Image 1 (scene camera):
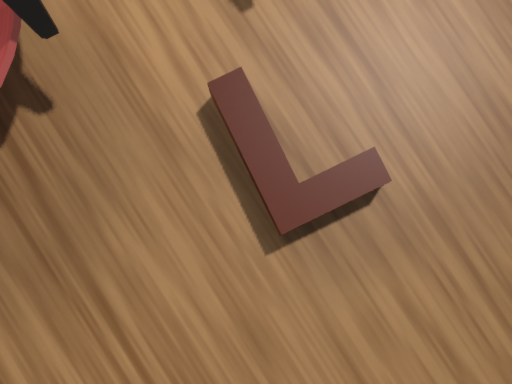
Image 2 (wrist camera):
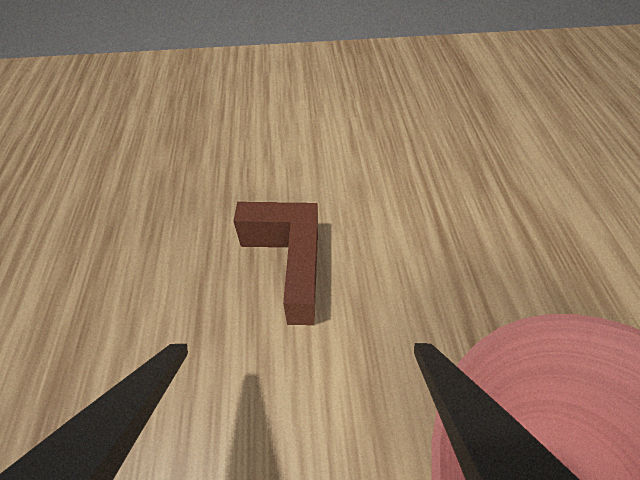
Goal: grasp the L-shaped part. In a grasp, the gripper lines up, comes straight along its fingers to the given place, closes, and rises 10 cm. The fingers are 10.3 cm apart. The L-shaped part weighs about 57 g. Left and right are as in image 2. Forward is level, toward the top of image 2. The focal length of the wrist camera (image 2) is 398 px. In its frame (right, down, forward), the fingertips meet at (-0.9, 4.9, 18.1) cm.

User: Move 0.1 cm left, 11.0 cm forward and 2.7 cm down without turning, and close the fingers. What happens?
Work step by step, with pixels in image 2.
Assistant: Open fingertips: (228, 204) and (381, 203)
Their height above the table: 3.9 cm
Way in: clear.
Between the pads: nothing. They close 0.8 cm to the side of it.
Answer: The fingers miss it, and close on air.
